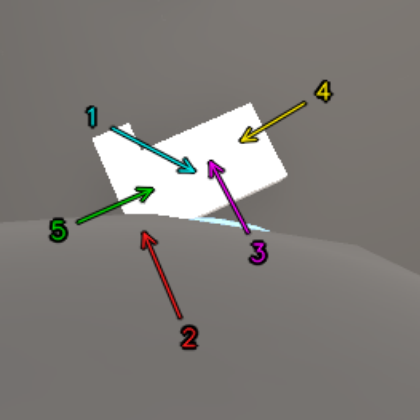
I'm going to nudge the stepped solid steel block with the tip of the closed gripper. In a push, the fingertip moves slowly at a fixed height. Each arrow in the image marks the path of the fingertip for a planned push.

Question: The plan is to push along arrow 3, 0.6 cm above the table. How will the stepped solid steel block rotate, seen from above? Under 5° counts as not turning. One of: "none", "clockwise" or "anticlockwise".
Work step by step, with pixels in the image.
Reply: The push goes from (248, 232) to (210, 162).
In the image, it goes mostly up.
The center of mass is at (174, 178). Projected to the push's height, it's at (174, 183).
The push's line passes right of the center of mass.
Pushing up, right of the center of mass, turns it counterclockwise.
Answer: anticlockwise
